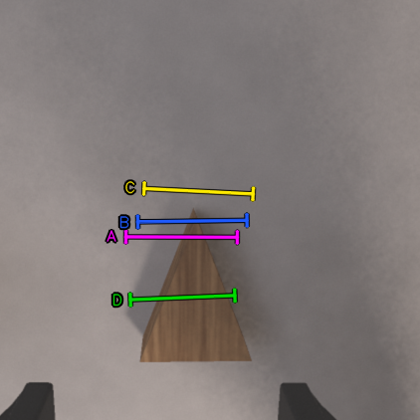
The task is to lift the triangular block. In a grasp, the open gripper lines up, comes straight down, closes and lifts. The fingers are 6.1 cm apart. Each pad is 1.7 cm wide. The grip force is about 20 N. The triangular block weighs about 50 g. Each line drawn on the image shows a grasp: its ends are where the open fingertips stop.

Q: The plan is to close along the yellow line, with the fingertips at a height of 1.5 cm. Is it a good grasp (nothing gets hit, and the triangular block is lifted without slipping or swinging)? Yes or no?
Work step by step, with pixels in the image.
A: Open fingertips: (144, 188) and (253, 193)
Way in: clear.
Between the pads: nothing. They close 0.4 cm to the side of it.
Answer: No
